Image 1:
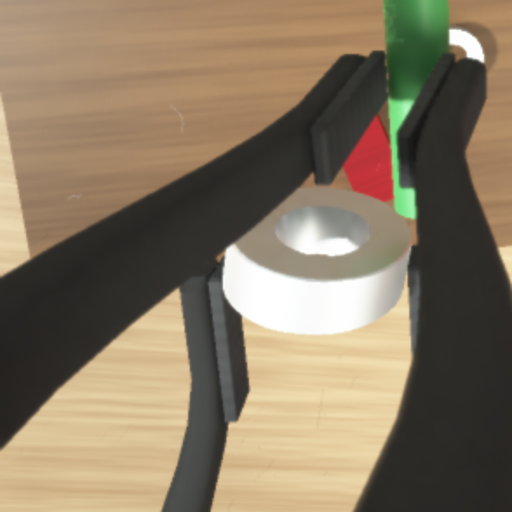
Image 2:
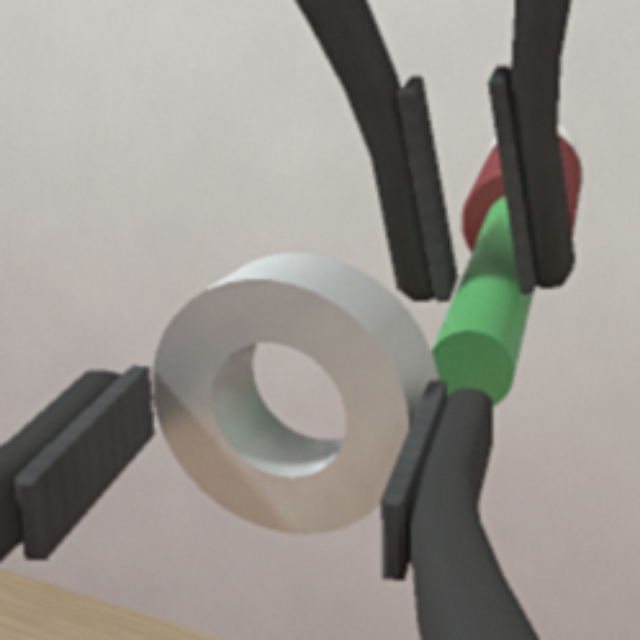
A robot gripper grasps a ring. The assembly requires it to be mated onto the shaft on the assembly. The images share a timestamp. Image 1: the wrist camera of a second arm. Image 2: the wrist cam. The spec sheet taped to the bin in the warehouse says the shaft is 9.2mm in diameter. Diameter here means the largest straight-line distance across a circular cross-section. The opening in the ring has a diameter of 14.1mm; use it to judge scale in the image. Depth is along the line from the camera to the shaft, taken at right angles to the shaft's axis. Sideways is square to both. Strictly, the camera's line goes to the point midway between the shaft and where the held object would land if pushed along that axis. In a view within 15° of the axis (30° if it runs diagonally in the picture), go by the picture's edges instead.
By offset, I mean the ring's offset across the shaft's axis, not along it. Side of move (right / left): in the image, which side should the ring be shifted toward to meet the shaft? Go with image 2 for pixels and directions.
Right

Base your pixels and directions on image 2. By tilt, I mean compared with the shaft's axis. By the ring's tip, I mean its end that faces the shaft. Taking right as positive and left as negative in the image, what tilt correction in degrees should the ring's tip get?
-10°

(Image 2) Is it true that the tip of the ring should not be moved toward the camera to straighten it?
Yes

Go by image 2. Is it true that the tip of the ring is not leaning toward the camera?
No

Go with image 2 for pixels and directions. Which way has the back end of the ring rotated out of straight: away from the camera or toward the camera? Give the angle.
Away from the camera, 6°
